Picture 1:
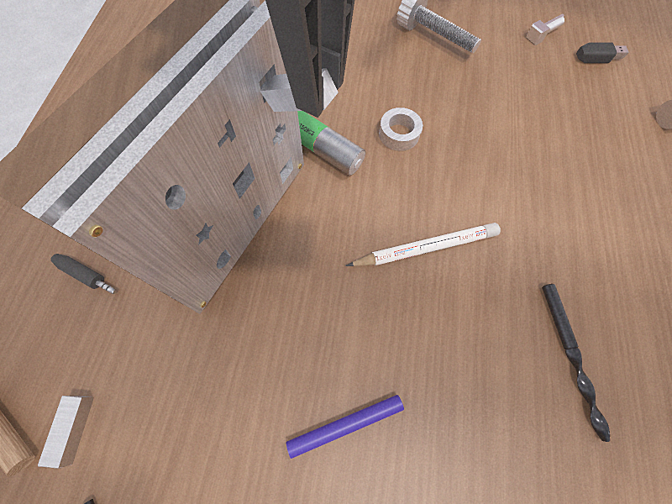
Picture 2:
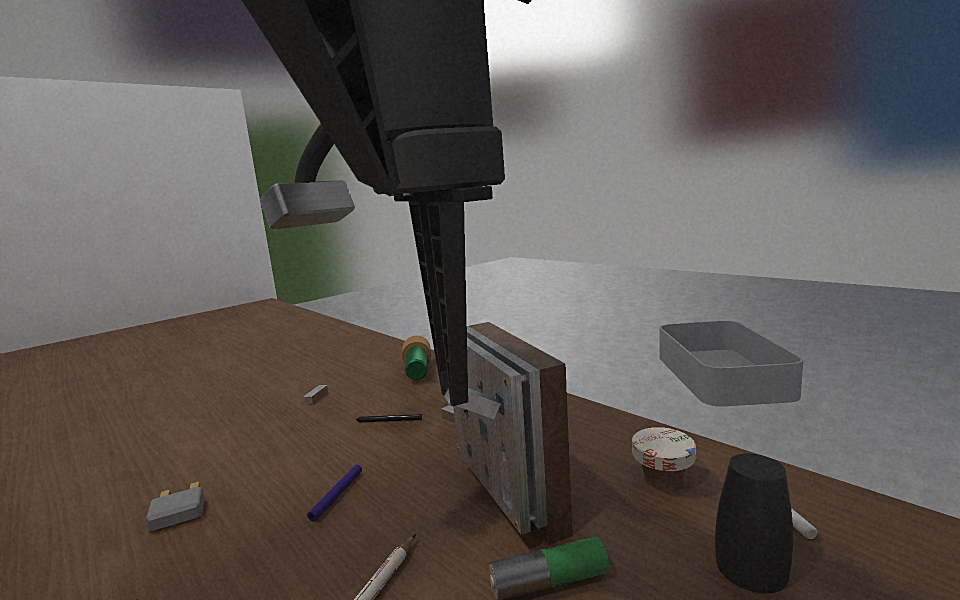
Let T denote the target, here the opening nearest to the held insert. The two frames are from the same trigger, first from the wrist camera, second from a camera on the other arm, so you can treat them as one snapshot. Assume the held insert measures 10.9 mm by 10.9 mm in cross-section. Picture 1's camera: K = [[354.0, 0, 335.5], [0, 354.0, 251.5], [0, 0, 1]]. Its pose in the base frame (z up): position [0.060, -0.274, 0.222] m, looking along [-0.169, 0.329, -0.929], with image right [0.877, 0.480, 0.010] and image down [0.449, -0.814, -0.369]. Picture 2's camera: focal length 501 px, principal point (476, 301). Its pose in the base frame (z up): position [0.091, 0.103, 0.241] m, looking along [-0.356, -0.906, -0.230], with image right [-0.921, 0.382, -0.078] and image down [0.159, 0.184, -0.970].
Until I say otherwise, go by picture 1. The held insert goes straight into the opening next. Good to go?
No. Swing the held insert's rear end 16° down in the image and 27° away from the camera, pivoting on its leading end. Shift the held insert 3.1 mm up in the image and 0.8 mm toward the camera. Then guide it straight in.
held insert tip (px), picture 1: (273, 93)
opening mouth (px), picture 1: (269, 84)
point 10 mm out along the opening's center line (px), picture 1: (287, 92)
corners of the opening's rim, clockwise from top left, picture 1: (274, 63), (278, 86), (264, 103), (259, 81)
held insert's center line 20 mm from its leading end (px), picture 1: (302, 91)
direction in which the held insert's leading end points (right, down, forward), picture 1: [-0.73, -0.24, 0.64]
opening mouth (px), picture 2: (500, 404)
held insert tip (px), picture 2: (494, 408)
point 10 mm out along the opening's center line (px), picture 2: (485, 408)
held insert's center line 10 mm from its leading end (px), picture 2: (481, 403)
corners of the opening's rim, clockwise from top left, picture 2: (495, 392), (503, 399), (504, 417), (496, 409)
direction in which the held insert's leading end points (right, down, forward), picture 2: [0.85, 0.38, 0.37]
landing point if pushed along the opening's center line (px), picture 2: (499, 407)
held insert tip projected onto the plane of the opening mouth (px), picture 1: (267, 91)
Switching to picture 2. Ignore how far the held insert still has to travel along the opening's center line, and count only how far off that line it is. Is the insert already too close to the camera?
No
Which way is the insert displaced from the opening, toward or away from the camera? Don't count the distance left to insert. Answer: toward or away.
away
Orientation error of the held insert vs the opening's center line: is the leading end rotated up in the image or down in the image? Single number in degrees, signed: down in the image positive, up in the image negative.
29
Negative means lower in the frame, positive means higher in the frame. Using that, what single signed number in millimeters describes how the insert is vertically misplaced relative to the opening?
-1.4 mm
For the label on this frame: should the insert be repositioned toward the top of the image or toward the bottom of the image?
Top
